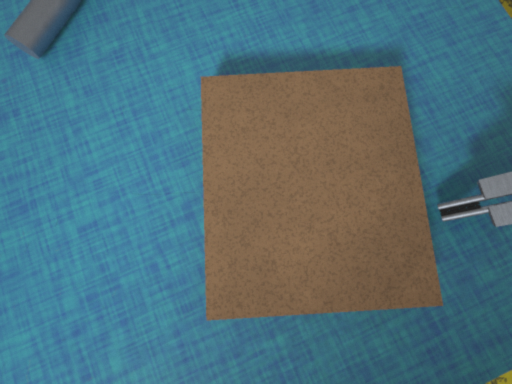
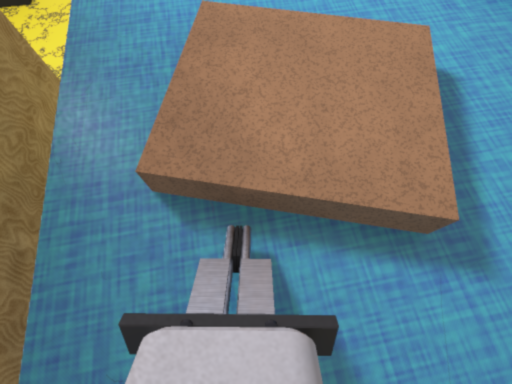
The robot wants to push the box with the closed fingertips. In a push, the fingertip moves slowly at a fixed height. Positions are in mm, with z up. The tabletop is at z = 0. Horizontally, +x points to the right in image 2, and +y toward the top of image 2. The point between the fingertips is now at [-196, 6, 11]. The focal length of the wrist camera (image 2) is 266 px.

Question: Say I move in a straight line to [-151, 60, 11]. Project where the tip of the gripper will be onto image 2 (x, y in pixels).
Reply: [302, 162]

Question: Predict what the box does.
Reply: It slides, and turns counterclockwise by about 10° (seen from above).
